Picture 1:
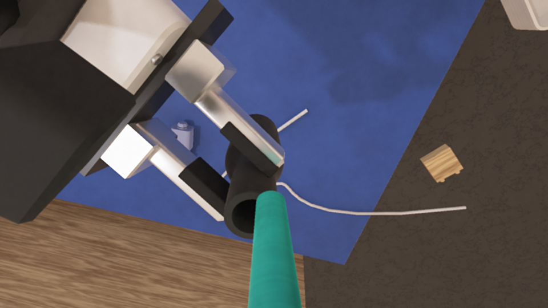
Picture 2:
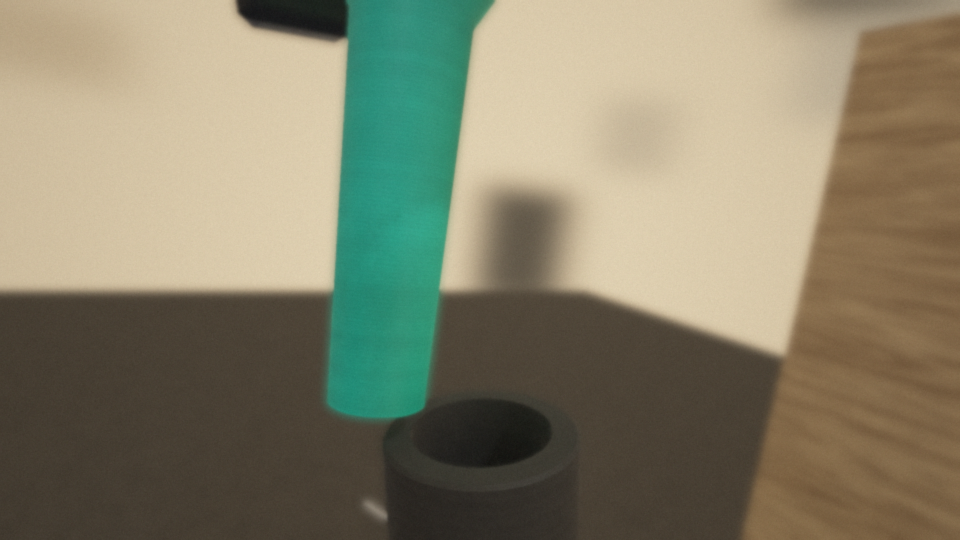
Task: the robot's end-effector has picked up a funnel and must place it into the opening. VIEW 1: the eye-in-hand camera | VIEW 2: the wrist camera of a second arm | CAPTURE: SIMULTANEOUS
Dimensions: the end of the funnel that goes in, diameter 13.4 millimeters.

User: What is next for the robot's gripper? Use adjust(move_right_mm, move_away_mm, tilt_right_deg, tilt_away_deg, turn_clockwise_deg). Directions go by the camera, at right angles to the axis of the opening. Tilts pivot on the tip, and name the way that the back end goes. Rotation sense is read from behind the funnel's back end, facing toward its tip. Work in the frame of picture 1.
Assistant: adjust(-7.3, 9.0, 1, -10, 0)
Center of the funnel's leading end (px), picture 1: (270,202)
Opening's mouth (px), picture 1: (251,216)
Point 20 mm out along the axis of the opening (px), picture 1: (250,252)
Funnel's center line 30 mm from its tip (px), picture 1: (273,274)
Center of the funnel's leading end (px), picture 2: (376,400)
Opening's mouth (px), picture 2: (481,428)
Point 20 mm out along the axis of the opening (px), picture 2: (477,254)
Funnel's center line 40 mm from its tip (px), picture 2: (411,36)
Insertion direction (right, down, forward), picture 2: [0.02, 0.99, 0.15]
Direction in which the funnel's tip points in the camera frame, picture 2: [-0.10, 0.99, 0.04]
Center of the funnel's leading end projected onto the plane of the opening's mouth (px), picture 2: (378,434)
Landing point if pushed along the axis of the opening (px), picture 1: (270,196)
